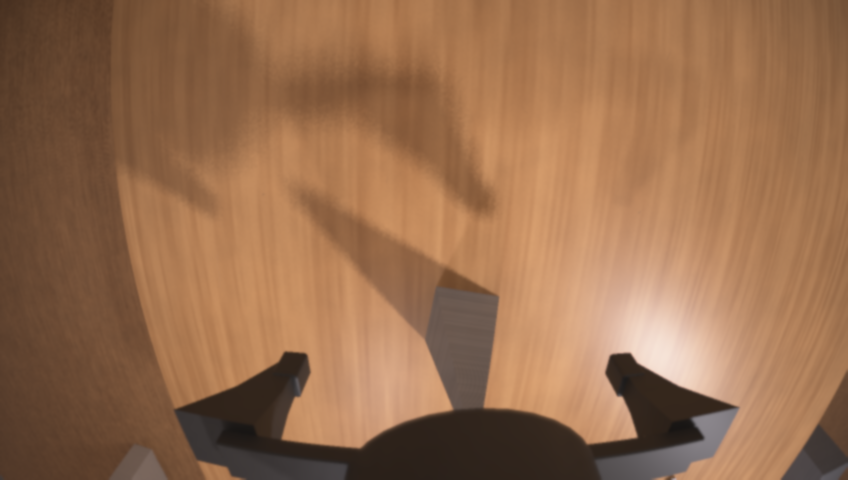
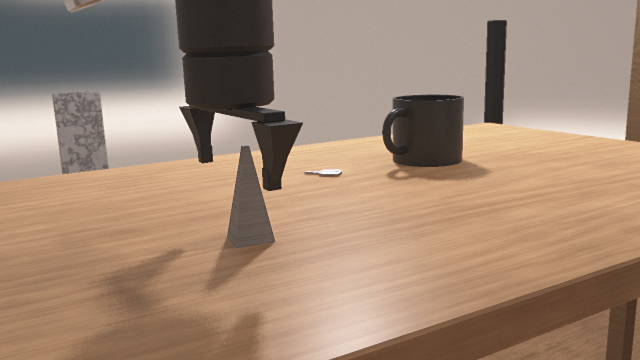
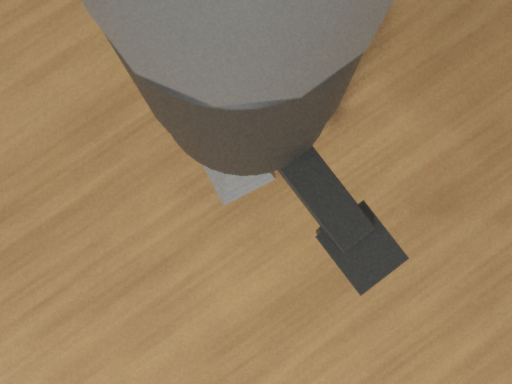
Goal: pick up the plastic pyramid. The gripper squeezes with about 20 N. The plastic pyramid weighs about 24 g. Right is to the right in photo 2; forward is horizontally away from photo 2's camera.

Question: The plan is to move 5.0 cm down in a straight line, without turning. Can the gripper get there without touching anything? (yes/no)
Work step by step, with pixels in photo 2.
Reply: Path of the gripper's tip: (235, 173) to (239, 239)
Height above the table: 5.3 cm to 0.3 cm
After 2.7 cm, the body of the gripper hits the plastic pyramid at (243, 146).
Answer: no
